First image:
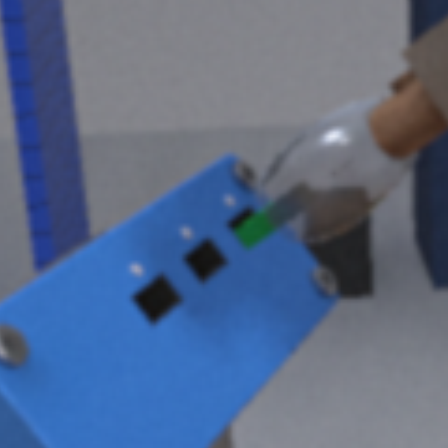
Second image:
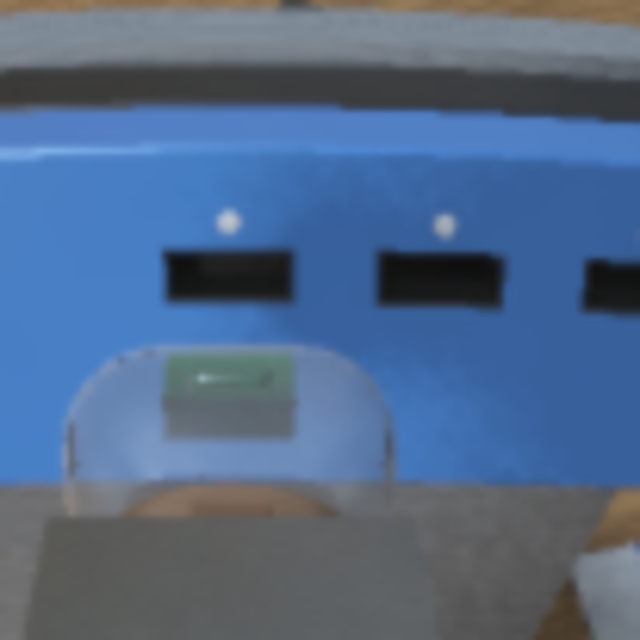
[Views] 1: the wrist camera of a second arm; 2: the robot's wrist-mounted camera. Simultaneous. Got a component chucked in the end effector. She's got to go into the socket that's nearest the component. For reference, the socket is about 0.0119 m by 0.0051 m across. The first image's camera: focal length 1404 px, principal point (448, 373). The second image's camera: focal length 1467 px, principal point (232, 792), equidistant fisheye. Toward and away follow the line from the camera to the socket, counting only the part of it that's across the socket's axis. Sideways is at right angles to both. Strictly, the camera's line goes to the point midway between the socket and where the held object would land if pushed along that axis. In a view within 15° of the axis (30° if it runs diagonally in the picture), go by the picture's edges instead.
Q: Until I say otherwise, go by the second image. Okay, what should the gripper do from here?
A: It's lined up and straight, so push it straight in.
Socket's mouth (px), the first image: (157, 298)
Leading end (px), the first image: (251, 232)
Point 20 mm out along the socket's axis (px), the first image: (244, 237)
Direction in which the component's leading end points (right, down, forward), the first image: [-0.78, 0.47, 0.41]
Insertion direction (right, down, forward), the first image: [-0.78, 0.47, 0.41]
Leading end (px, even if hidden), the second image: (229, 365)
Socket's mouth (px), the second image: (229, 277)
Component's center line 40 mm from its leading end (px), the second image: (231, 627)
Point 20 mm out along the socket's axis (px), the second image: (229, 357)
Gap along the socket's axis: 21.7 mm
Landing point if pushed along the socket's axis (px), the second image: (229, 277)
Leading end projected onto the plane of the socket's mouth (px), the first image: (157, 298)
